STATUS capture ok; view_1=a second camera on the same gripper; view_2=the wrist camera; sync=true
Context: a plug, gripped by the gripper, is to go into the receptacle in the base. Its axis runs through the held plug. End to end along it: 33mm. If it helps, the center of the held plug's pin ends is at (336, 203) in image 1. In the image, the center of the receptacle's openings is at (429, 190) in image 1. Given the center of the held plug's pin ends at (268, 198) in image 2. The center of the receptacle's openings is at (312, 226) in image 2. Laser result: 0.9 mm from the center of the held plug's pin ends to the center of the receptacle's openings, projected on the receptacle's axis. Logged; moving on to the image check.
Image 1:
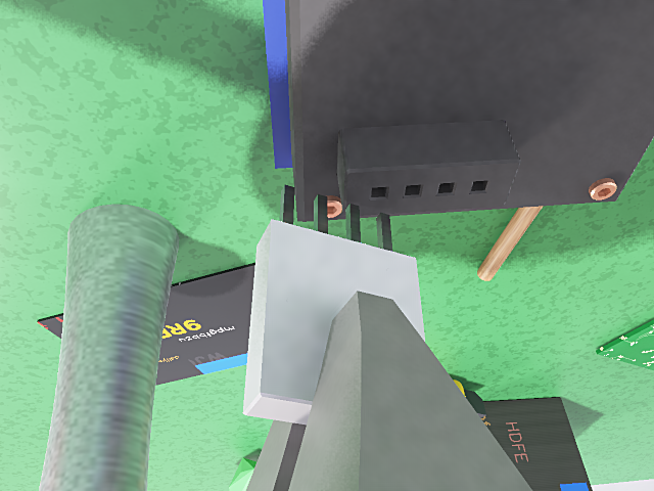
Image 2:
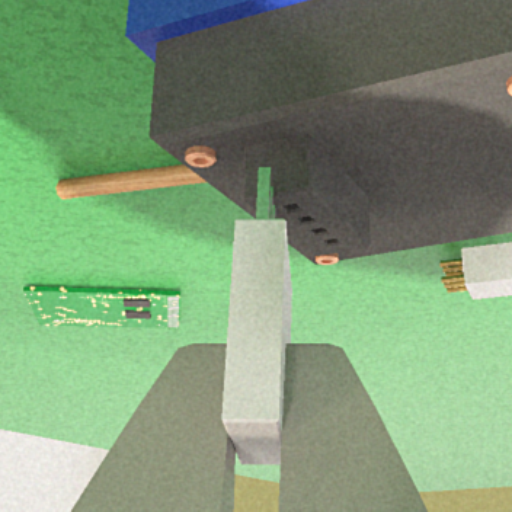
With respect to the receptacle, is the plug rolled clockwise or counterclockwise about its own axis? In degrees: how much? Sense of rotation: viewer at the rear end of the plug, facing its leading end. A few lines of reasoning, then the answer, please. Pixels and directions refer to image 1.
Across its leading end, its midline runs from (282, 187) to (387, 217)
Matched to the receptacle, that would run from (279, 202) to (393, 203)
So it's rolled about 22° clockwise
=> Clockwise, 22°
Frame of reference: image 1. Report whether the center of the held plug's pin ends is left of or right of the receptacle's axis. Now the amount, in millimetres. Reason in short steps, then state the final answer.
Leading end at (336, 203), receptacle at (429, 190)
Gap along the axis ≈ 0.9 mm
Pushed straight in, it lands at (336, 198)
Its miss has a component of 93.5 px left
Scale that way ≈ 6.78 px/mm
Offset = 93.5 / 6.78 = 13.8 mm
=> Left, 13.8 mm
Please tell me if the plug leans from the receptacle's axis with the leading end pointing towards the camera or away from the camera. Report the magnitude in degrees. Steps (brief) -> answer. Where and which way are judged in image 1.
If it were straight, the plug would be seen about 49° from end-on
It's seen about 48° from end-on
Its rear end leans 49 - 48 = 1° towards the camera, so its leading end points away from the camera
=> Away, 1°
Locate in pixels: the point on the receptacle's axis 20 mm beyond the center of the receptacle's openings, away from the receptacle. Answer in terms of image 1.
(460, 305)
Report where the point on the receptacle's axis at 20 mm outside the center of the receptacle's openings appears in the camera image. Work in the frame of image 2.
(314, 357)
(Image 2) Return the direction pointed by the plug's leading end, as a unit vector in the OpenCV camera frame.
[0.00, -0.85, 0.53]
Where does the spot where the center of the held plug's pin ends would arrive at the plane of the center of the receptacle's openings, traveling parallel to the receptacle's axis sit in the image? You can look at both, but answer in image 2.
(268, 192)
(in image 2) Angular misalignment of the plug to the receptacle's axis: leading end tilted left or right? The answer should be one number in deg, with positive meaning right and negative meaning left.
2
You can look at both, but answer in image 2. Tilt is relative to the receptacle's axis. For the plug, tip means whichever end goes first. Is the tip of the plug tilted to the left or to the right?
The tip is tilted to the right.
